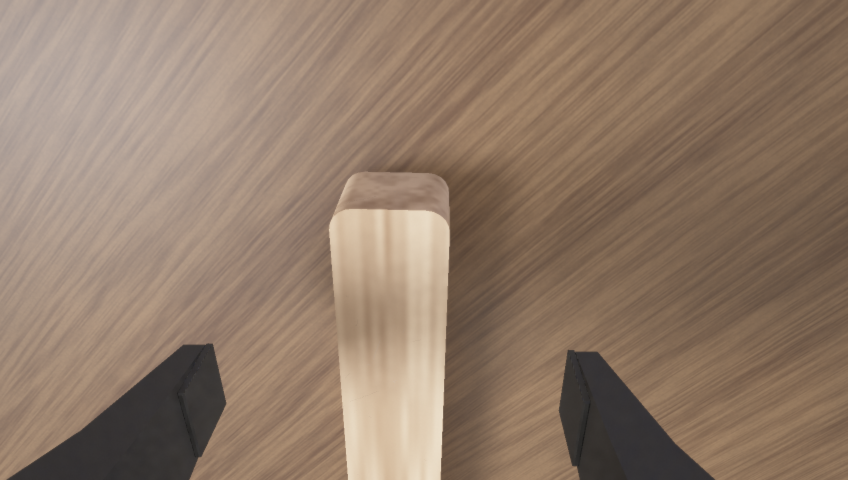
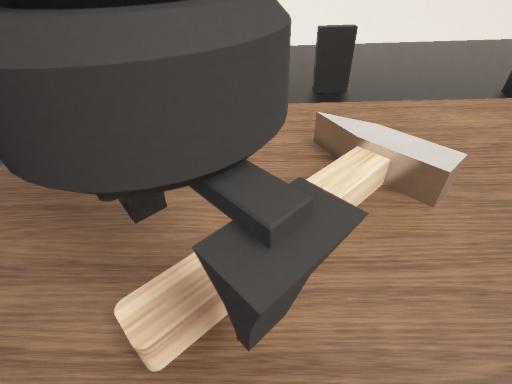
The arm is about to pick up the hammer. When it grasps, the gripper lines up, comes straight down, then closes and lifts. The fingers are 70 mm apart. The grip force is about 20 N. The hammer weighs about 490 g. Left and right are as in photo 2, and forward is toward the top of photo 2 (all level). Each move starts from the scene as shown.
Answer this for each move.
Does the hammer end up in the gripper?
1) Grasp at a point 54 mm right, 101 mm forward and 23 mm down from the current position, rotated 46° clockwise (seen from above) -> No.
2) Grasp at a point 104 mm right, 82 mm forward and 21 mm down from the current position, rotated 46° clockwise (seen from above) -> No.
